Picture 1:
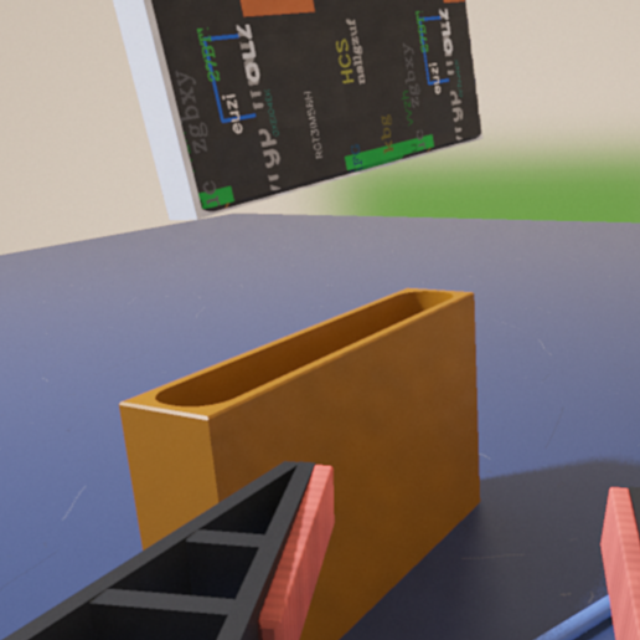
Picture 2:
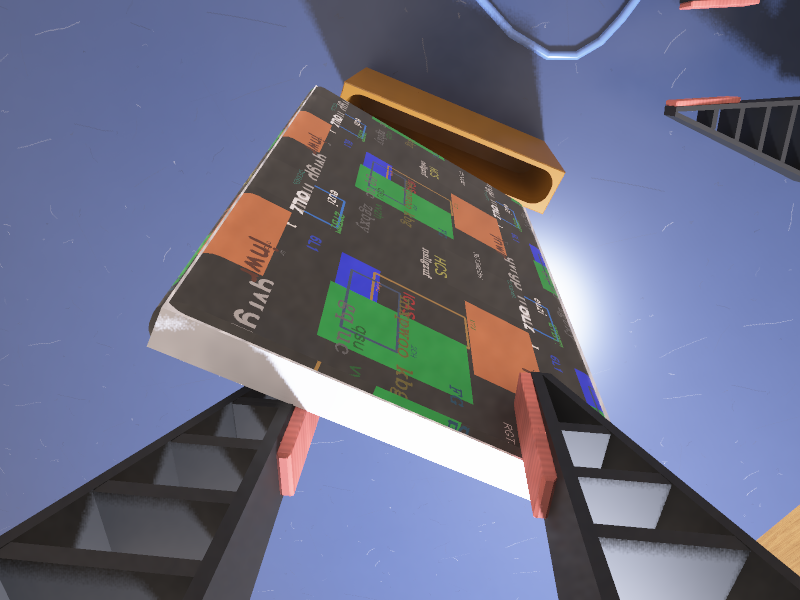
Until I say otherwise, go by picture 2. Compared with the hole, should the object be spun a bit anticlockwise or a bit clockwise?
anticlockwise
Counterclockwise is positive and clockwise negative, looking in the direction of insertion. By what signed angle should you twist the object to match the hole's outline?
+10°
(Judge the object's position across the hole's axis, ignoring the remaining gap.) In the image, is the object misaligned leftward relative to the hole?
Yes
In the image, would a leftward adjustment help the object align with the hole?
No
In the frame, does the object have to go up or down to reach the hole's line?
It has to go down in the frame.
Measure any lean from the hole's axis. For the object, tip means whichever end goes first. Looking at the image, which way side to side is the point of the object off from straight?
Left
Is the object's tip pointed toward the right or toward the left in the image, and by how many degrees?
Toward the left, 4°
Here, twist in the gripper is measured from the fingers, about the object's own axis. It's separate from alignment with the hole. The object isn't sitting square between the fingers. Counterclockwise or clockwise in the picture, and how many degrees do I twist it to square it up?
Counterclockwise, 28°
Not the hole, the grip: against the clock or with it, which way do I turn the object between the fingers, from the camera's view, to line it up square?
against
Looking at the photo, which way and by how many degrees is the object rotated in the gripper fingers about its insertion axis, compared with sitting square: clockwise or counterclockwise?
clockwise, 28°
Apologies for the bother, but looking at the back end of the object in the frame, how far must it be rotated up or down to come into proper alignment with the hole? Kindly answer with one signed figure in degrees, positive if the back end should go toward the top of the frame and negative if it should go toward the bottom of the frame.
+6°
